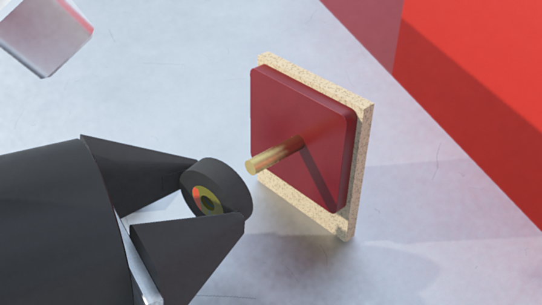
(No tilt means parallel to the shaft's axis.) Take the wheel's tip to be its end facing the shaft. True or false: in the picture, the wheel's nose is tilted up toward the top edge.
True

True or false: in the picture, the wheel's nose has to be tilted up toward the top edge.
False

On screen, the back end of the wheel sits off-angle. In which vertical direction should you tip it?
Up

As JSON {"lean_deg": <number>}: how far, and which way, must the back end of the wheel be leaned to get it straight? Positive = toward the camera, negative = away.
{"lean_deg": -4}

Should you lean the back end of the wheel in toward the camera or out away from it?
away

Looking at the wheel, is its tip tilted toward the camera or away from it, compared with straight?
away

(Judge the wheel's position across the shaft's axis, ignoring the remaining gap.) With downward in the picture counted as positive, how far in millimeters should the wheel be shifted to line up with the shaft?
-2.9 mm
